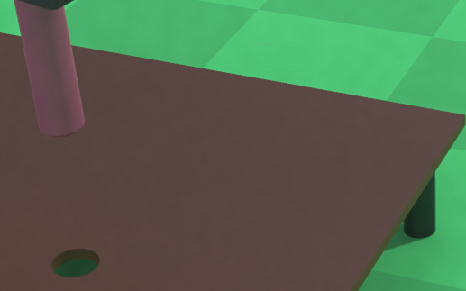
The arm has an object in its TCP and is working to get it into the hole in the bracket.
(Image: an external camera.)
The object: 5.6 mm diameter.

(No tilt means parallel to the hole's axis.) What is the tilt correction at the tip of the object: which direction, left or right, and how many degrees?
Left, 2°

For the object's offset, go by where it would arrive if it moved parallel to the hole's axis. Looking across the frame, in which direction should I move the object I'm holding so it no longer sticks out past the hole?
To the left.

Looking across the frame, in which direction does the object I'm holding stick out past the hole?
To the right.

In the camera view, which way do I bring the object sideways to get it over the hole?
To the left
